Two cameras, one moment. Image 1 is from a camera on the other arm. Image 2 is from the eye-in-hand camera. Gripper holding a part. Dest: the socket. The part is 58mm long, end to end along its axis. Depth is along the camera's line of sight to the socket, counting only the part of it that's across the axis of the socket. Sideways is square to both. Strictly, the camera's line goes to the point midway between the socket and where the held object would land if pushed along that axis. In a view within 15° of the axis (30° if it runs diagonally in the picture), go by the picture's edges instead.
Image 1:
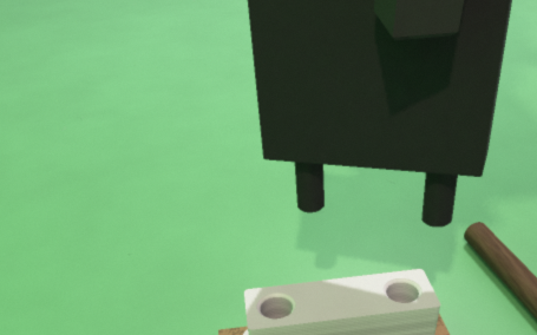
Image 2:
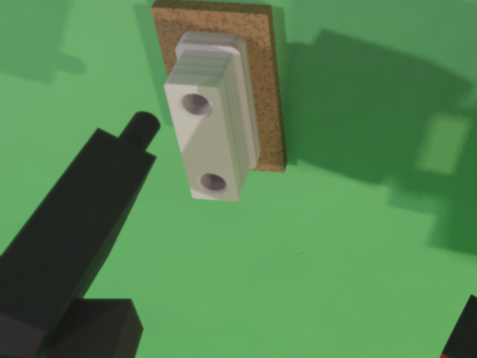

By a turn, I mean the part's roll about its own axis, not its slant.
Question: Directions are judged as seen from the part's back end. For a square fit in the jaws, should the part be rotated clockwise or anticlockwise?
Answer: Anticlockwise
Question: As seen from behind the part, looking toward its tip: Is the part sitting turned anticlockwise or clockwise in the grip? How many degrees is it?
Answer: 28.3° clockwise
